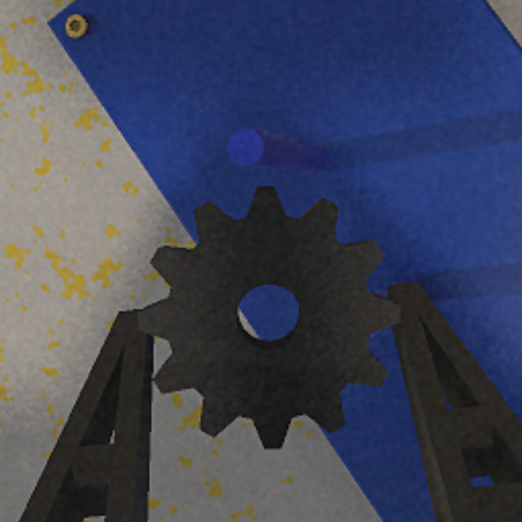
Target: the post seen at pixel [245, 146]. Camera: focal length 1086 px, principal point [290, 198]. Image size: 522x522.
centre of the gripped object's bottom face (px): [268, 310]
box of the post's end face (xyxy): [227, 128, 263, 165]
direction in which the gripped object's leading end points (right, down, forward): [-0.03, 0.02, 1.00]
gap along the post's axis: 39.3 mm
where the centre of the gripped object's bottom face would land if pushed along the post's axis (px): [335, 283]
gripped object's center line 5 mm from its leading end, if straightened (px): [257, 314]
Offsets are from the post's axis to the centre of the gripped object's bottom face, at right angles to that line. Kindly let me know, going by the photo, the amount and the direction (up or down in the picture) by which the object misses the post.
Down, 20.4 mm
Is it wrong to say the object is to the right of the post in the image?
No
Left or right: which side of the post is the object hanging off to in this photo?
right
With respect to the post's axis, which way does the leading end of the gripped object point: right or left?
left
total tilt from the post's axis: 15 degrees
